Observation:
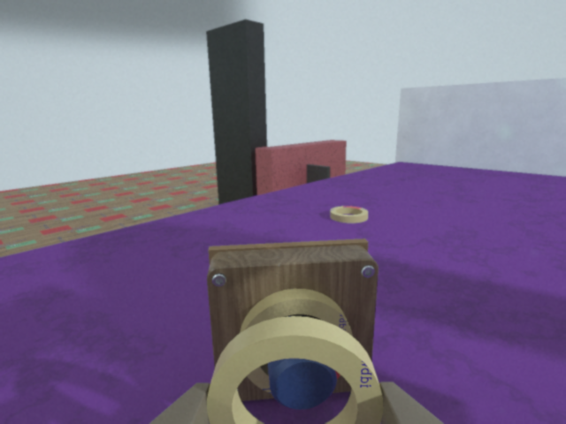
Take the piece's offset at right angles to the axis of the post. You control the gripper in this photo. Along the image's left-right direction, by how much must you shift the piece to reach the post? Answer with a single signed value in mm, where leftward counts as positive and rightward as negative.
-3.4 mm
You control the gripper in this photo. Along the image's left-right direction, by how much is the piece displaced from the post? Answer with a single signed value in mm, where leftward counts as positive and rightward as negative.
+3.4 mm
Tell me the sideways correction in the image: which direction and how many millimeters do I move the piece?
Right, 3.4 mm
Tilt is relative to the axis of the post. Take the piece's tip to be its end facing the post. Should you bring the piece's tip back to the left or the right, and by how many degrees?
The left, 6°
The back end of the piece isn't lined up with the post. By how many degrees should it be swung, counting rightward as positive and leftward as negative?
+6°
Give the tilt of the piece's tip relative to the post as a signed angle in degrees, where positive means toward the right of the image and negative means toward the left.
+6°
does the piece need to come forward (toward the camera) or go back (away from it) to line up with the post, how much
back, 18.1 mm
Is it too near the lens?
Yes
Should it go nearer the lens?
No
